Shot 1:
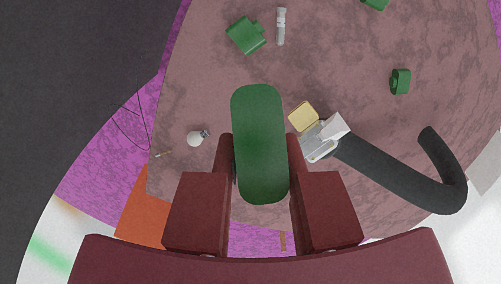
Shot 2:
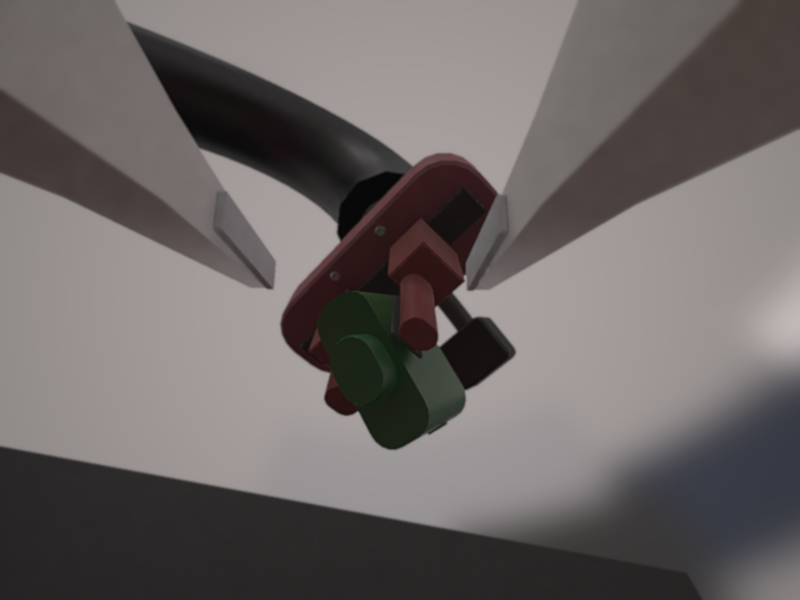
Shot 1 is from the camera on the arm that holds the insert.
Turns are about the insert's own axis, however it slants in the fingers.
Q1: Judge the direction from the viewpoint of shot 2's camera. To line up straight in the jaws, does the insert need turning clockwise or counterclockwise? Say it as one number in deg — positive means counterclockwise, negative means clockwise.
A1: 6
